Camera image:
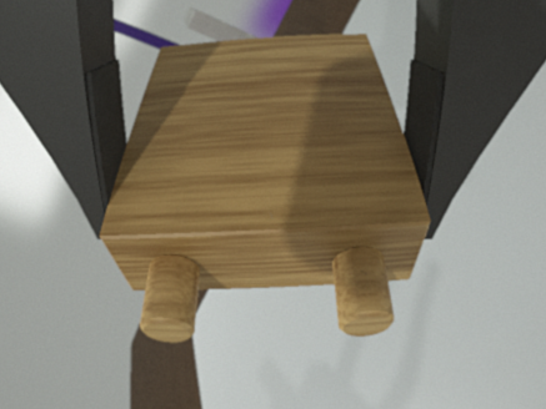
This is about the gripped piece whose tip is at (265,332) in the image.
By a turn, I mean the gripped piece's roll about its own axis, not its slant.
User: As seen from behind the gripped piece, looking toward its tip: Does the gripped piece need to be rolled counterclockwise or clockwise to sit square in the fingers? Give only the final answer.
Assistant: Counterclockwise

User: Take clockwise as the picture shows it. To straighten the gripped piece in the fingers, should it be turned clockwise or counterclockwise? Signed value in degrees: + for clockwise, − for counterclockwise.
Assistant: 4.3
